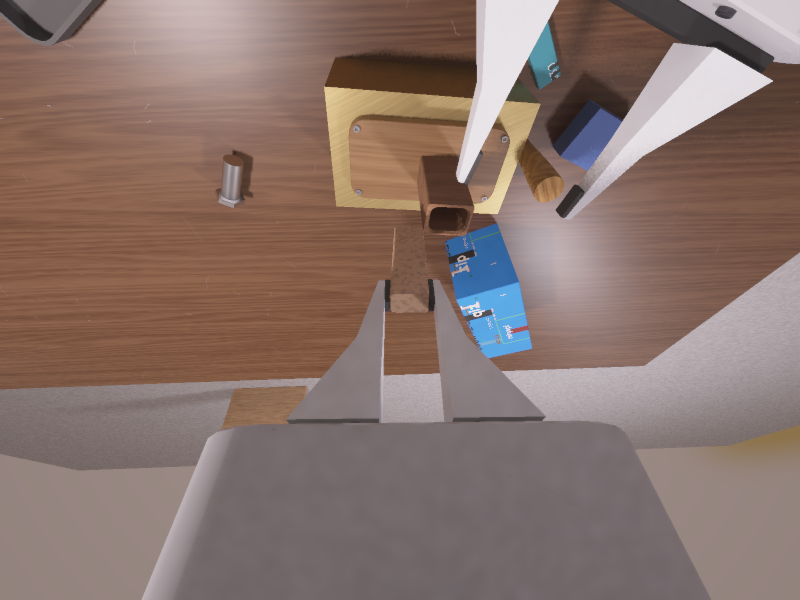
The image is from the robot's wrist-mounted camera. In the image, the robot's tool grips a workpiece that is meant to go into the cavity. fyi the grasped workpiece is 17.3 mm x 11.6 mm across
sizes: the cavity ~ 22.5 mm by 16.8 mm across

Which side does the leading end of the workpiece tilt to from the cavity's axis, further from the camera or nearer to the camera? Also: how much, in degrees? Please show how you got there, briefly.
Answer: Leading end at (408, 234)
50 mm back along its center line: (409, 283)
If it were straight, that would be at (413, 298)
The difference has a component of 13.9 px nearer to the camera
At about 1.31 px/mm, that's 13.9 / 1.31 = 10.6 mm
Its tail end leans asin(10.6 / 50) = 12° that way, so its leading end points further from the camera
=> 12° further

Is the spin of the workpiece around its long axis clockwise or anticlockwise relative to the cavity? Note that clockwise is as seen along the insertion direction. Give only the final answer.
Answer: anticlockwise

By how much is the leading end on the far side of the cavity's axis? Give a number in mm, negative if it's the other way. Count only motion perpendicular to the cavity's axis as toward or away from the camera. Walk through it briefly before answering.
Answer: Leading end at (408, 234), cavity at (448, 220)
Gap along the axis ≈ 3.4 mm
Pushed straight in, it lands at (408, 231)
Its miss has a component of 3.8 px further from the camera
Scale that way ≈ 1.32 px/mm
Offset = 3.8 / 1.32 = 2.9 mm
=> +2.9
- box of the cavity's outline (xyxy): [427, 207, 470, 232]
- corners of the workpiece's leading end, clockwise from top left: (395, 226), (422, 226), (421, 242), (395, 242)
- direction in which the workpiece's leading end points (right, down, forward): [0.02, -0.64, 0.77]
